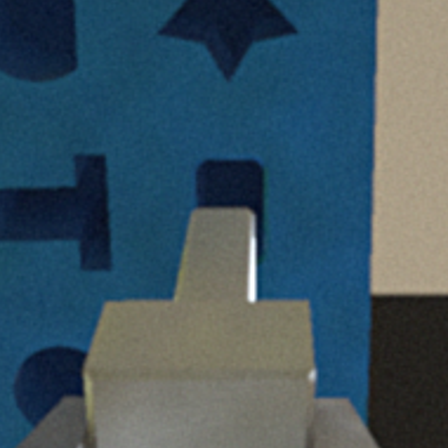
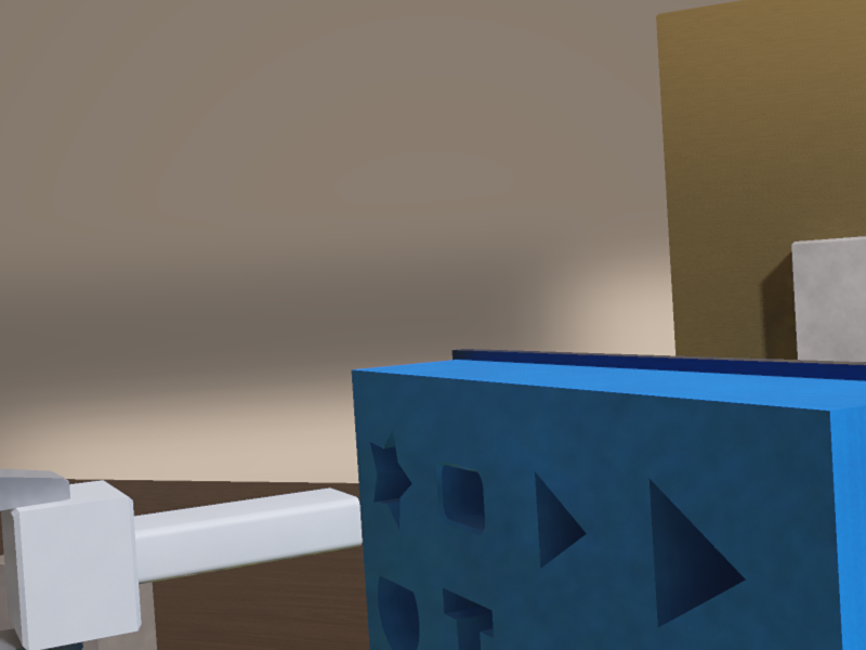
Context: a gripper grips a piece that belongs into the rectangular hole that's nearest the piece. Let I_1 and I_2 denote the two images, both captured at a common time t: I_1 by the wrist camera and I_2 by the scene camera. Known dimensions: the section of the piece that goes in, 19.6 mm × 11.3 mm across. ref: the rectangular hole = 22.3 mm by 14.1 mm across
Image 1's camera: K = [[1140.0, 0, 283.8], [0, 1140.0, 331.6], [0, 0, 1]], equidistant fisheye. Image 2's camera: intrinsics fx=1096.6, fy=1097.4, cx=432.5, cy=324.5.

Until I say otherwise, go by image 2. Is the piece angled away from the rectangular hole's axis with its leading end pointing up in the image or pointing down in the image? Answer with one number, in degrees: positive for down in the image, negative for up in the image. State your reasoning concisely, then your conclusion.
Leading end at (344, 516)
50 mm back along its center line: (129, 550)
If it were straight, that would be at (129, 550)
The difference has a component of 0.6 px up in the image
At about 4.72 px/mm, that's 0.6 / 4.72 = 0.1 mm
Its tail end leans asin(0.1 / 50) = 0° that way
Answer: 0

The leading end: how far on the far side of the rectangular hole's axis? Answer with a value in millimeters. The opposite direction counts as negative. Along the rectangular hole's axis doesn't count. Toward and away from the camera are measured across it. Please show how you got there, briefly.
Image 2: leading end at (344, 516), rectangular hole at (459, 497)
Image 1: leading end at (223, 259), rectangular hole at (230, 212)
Let g be the gap along the axis, d the offset away from image 2's camera, and s the offset downward in image 2
s ≈ 0.1 mm
In image 2 it looks 27.6 mm out along the axis: 0.89 g + 0.46 d = 27.6
In image 1 it looks 8.7 mm out along the axis: 0.31 g - 0.9 d + 0.31 s = 8.7
Solving: g = 30.6 mm, d = 0.9 mm
Answer: 0.9
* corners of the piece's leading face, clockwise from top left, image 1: (190, 208), (253, 208), (254, 309), (193, 309)
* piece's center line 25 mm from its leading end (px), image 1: (217, 314)
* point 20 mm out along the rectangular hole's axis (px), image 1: (226, 244)
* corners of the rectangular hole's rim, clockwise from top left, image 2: (437, 464), (480, 474), (483, 533), (440, 518)
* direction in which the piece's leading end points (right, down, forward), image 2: [0.89, -0.07, 0.45]
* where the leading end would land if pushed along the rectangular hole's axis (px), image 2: (458, 498)
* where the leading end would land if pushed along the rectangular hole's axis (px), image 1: (228, 207)
